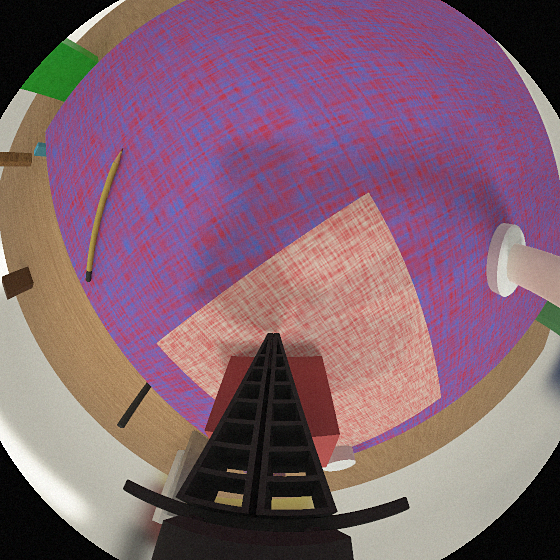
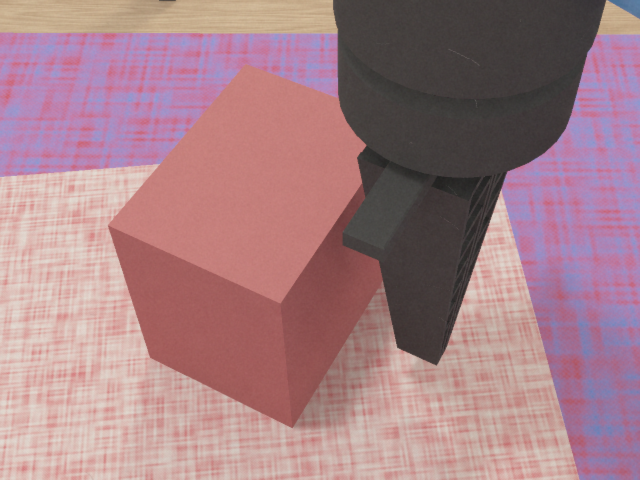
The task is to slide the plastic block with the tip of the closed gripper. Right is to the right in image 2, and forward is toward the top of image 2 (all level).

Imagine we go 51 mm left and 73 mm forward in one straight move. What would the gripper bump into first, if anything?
The plastic block
